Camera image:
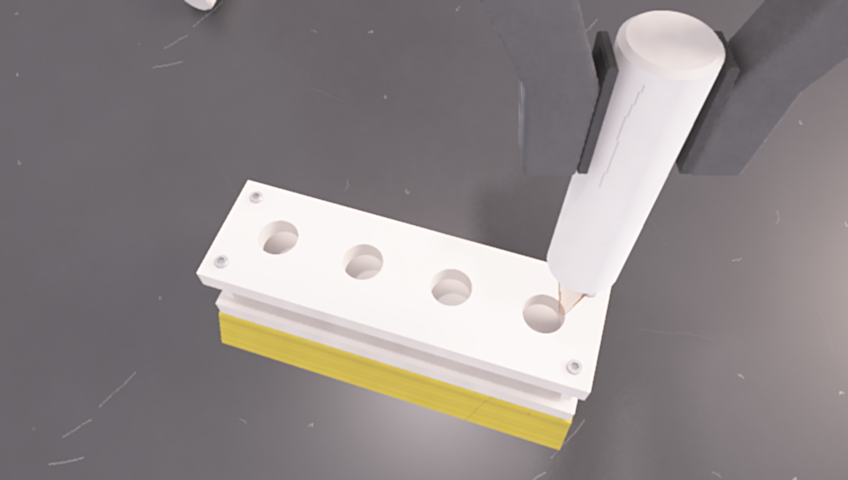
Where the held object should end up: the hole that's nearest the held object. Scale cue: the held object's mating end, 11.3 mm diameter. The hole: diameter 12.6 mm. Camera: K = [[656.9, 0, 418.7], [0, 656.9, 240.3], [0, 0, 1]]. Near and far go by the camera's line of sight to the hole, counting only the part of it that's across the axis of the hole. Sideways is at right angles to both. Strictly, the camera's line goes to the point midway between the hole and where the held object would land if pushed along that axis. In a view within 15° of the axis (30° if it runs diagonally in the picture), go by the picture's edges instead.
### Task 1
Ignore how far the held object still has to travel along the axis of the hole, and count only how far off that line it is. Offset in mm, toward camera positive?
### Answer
7 mm
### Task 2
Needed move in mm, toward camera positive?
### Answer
-7 mm
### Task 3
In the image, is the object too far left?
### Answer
No
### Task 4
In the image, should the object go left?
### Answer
Yes
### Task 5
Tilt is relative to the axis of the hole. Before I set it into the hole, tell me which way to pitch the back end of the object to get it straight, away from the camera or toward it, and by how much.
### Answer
Toward the camera by 5.1°
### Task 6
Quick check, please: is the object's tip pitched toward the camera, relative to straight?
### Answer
Yes
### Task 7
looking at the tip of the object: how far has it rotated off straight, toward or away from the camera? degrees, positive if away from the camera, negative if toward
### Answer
-5.1°
